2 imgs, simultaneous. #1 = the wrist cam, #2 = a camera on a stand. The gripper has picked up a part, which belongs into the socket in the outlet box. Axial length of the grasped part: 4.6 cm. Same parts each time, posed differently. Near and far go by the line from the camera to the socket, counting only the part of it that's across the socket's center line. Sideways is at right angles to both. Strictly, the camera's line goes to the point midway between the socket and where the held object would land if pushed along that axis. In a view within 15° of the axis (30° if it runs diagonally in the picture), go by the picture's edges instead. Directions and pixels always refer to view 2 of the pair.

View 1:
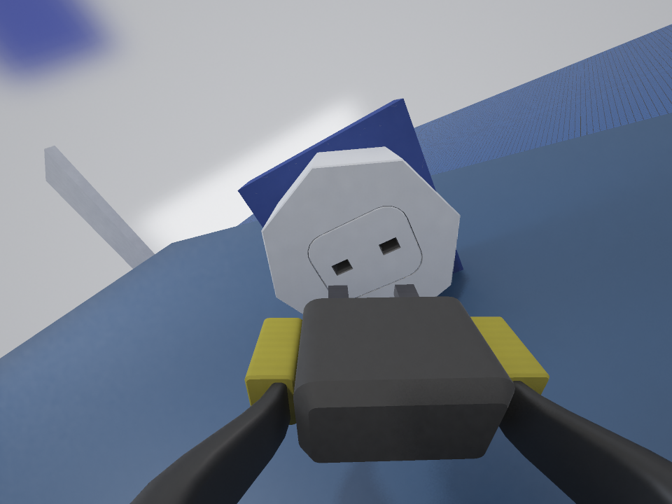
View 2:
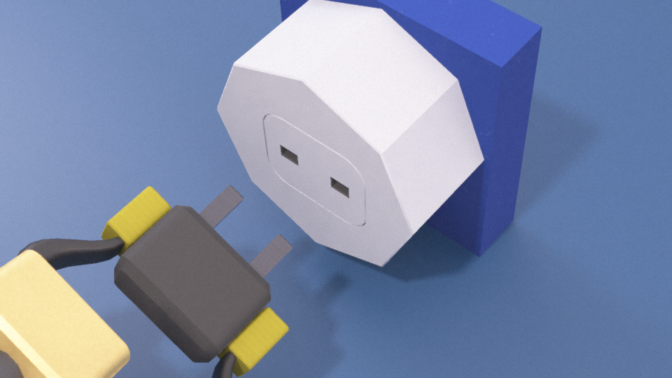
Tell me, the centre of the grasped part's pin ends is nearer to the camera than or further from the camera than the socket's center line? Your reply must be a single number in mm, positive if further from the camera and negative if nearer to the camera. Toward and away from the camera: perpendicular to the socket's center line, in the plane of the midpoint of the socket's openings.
-2

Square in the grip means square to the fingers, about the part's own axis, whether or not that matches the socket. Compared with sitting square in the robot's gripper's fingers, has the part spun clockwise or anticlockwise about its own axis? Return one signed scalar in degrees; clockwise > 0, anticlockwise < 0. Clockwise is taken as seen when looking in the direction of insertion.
0

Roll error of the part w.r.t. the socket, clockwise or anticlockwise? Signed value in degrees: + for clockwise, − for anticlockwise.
27

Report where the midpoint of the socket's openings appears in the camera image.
(314, 171)

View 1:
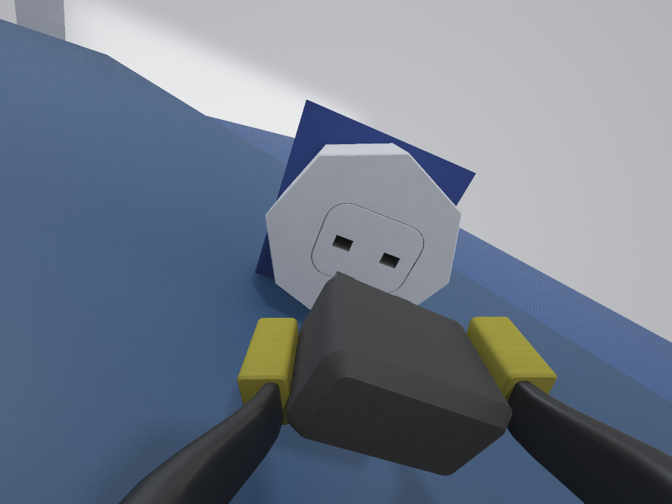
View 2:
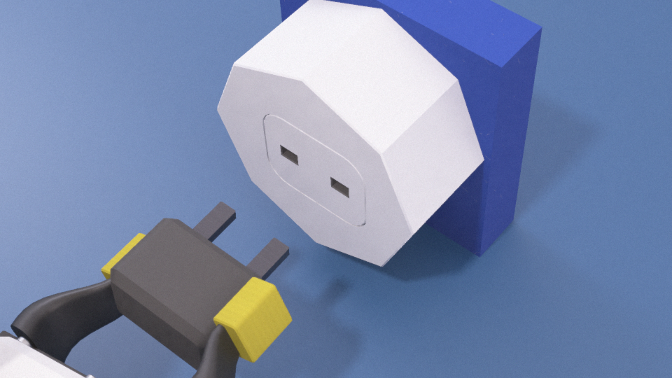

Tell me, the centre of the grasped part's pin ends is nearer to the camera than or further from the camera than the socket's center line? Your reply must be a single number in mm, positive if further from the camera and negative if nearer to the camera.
0

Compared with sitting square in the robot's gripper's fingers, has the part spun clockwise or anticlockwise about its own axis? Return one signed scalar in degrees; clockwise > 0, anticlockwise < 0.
26

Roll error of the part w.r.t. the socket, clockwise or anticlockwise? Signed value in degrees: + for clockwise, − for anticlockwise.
5

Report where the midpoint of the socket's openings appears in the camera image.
(314, 171)

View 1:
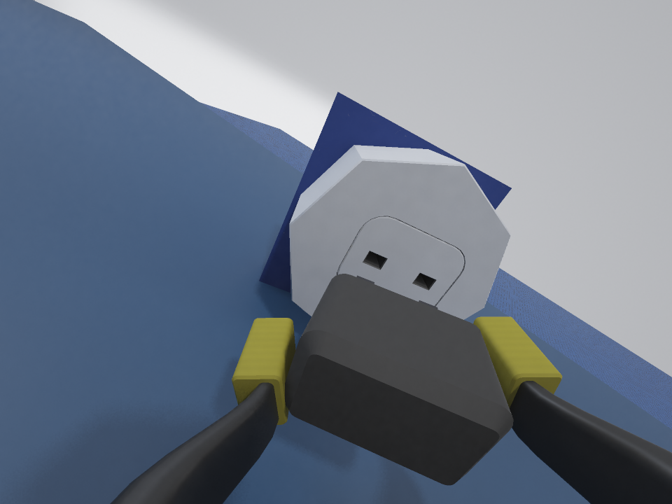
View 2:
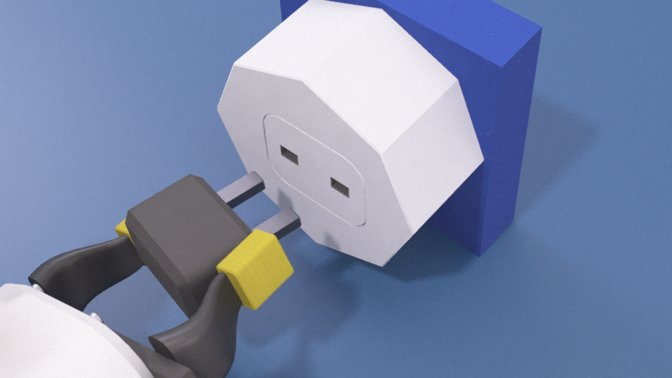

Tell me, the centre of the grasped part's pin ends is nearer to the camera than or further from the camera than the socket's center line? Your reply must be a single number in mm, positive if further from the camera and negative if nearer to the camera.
4

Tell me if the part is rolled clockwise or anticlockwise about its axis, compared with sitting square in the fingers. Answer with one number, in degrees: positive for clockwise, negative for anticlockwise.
18

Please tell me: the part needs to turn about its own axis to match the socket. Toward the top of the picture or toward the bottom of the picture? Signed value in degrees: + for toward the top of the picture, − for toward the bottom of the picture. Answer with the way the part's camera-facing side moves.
-9

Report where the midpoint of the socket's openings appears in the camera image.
(314, 171)

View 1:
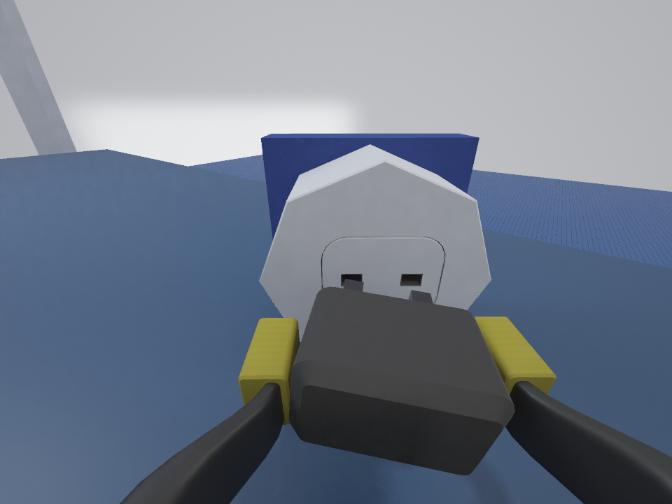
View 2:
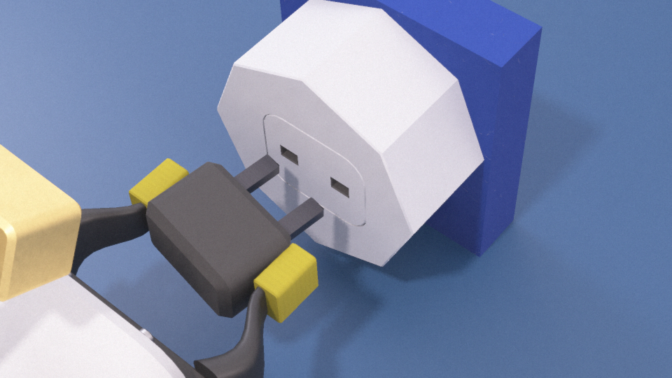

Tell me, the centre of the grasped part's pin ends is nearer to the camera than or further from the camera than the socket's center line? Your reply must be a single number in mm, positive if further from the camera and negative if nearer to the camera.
-2

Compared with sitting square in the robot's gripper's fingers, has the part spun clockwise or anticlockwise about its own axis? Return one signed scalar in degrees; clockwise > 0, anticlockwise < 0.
6

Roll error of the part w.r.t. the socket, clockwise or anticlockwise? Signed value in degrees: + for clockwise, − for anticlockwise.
6

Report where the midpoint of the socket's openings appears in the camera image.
(314, 171)

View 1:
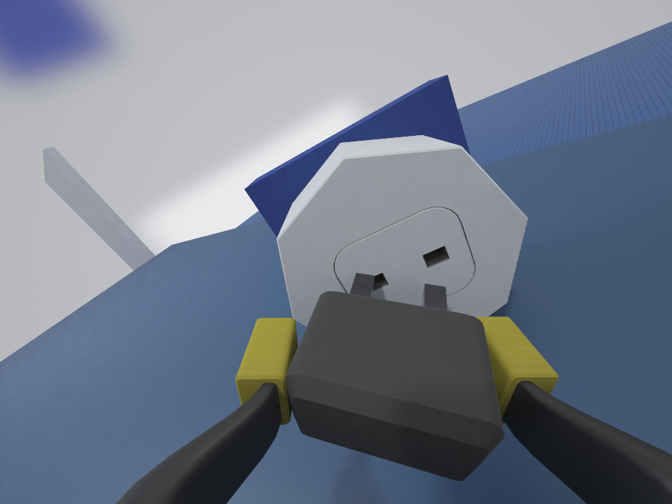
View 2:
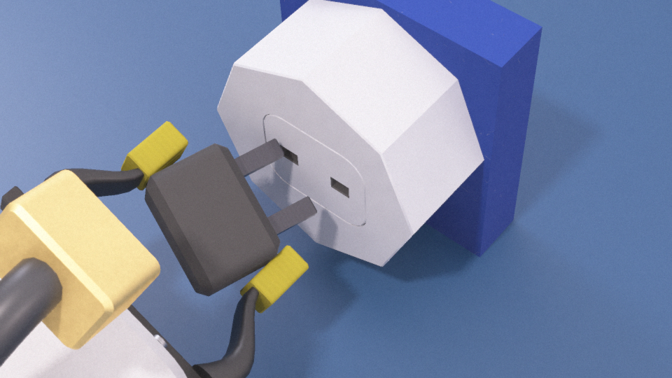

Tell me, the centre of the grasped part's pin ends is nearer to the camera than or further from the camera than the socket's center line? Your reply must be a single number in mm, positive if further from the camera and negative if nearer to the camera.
2

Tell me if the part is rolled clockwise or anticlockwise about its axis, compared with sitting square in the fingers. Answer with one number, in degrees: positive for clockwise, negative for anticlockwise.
-1

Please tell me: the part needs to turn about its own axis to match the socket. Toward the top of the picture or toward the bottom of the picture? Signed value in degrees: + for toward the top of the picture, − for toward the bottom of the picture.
27

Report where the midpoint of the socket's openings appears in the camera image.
(314, 171)

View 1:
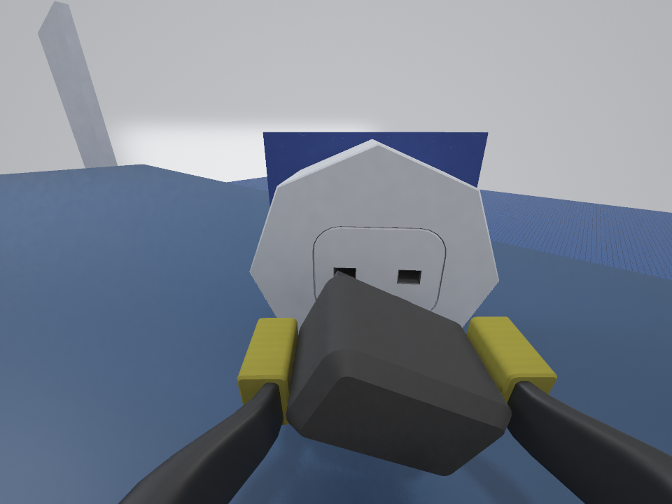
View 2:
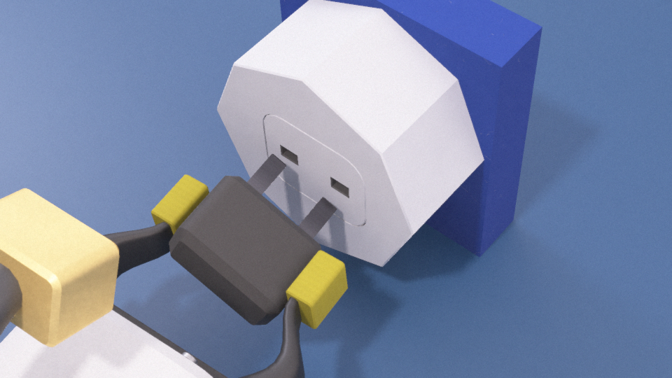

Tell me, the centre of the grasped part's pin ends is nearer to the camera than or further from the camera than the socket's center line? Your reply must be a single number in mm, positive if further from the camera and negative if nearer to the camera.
4

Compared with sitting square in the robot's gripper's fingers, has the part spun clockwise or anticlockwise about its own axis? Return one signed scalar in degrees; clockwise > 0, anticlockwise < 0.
27

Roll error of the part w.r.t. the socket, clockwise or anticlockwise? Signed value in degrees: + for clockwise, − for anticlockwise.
27

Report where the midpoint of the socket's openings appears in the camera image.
(314, 171)
